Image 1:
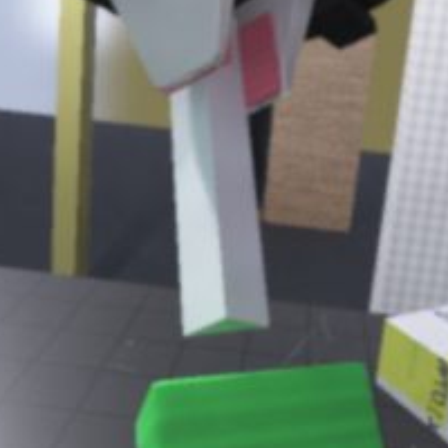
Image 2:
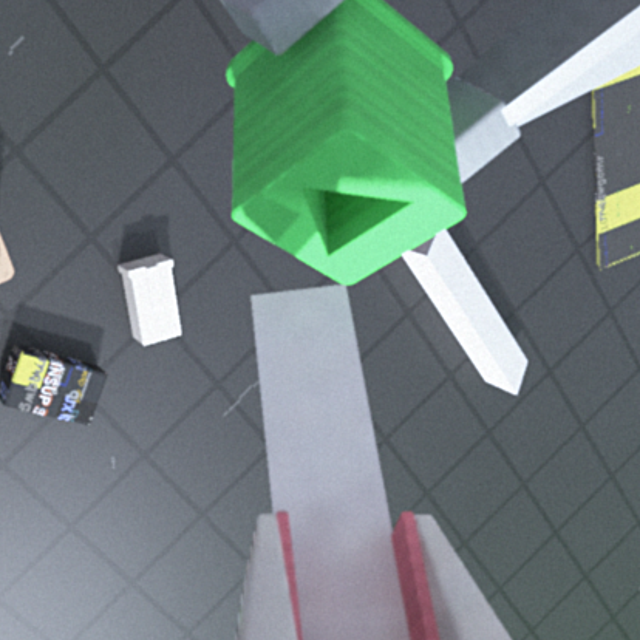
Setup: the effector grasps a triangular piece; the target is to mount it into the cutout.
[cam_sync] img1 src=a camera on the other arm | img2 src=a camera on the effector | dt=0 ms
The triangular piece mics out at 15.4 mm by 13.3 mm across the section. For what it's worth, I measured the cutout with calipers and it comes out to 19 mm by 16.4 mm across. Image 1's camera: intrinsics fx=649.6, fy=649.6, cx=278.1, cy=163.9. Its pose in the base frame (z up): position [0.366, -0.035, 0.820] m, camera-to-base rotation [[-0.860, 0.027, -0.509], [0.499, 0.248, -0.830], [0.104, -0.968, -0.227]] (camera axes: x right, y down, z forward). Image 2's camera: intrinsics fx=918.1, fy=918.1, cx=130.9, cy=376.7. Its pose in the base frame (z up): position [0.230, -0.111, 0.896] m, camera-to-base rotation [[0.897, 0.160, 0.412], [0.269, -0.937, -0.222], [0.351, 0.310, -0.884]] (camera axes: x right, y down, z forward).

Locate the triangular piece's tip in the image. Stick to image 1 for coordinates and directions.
(226, 327)
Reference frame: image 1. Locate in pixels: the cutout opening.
(244, 394)
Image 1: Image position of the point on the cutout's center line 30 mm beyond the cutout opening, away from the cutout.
(221, 215)
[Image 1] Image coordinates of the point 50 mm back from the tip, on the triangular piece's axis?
(206, 79)
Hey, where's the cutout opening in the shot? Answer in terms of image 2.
(347, 216)
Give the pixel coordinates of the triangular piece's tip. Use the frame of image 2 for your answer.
(299, 307)
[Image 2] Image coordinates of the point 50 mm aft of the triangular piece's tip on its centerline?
(338, 584)
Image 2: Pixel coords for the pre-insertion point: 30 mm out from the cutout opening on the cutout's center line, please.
(357, 367)
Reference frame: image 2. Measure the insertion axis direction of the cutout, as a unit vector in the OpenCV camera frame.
[0.07, -0.85, 0.52]
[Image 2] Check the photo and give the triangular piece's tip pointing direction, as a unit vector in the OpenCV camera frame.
[0.00, -0.79, 0.61]
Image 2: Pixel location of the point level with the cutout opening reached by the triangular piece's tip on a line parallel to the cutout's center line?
(297, 244)
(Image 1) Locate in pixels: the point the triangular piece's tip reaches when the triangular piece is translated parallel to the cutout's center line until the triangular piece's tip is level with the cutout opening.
(236, 408)
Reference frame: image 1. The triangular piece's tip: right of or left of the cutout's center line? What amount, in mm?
left, 1.5 mm
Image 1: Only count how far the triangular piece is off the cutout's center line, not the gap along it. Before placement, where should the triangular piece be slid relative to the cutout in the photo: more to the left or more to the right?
It should be slid more to the right.
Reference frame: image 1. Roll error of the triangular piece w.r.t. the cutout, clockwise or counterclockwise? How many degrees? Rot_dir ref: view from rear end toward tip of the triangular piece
counterclockwise, 17°
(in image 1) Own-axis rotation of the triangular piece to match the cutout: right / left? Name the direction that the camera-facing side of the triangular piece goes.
left
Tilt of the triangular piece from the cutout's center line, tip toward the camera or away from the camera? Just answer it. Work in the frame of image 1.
away
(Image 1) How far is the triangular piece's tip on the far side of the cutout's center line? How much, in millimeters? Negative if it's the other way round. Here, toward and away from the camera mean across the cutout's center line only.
10.6
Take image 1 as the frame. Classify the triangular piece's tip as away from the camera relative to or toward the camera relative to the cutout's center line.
away
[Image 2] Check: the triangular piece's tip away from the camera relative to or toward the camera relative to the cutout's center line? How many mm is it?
away, 6.3 mm
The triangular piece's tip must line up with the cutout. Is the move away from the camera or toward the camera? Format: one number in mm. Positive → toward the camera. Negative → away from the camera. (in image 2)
6.3
